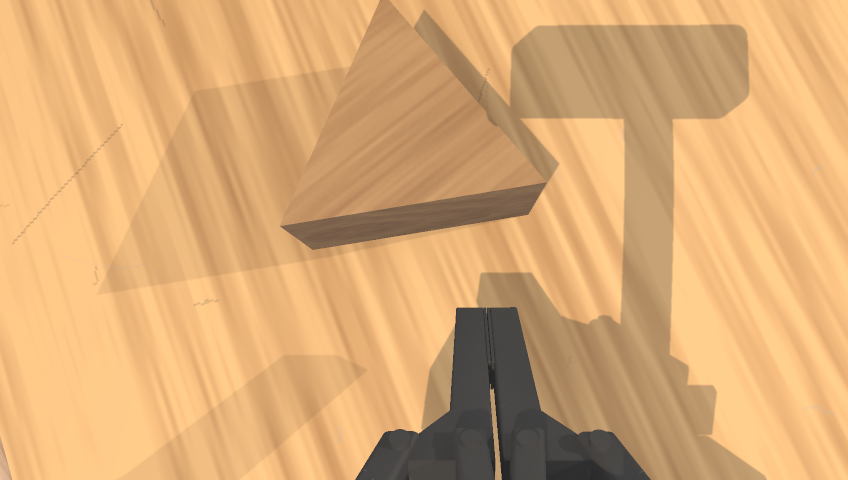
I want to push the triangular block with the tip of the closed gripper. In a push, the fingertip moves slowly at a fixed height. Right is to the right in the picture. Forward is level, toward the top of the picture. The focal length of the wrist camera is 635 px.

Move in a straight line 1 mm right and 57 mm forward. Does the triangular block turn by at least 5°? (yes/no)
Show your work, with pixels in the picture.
The push goes from (486, 321) to (484, 125).
In the picture, it goes mostly up.
The center of mass is at (407, 154). Projected to the push's height, it's at (405, 143).
The push's line passes right of the center of mass.
Pushing up, right of the center of mass, turns it counterclockwise.
Answer: yes
